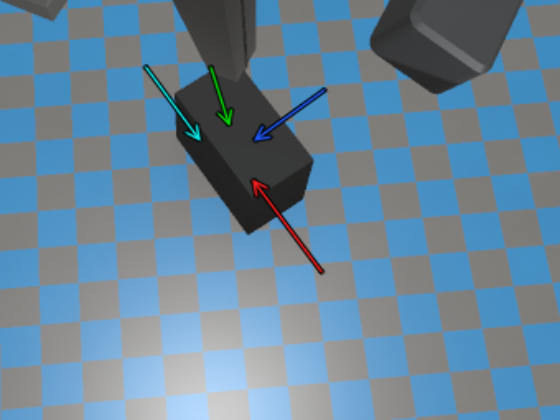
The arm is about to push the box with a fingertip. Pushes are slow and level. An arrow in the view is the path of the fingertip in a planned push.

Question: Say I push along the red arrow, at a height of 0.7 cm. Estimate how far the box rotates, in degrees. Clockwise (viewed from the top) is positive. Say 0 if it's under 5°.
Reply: 0
